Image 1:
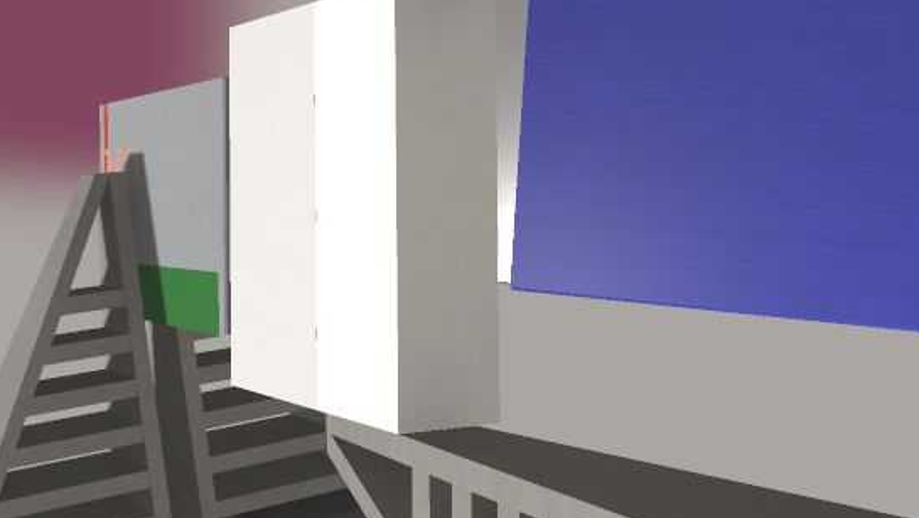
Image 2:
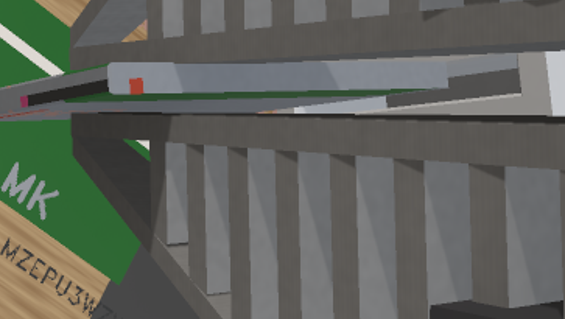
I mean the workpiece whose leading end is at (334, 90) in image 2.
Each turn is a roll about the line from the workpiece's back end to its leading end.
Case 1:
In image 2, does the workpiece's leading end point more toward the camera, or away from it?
Away
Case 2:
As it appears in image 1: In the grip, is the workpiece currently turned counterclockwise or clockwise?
Clockwise
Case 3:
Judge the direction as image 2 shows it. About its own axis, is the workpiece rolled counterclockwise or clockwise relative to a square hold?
Counterclockwise
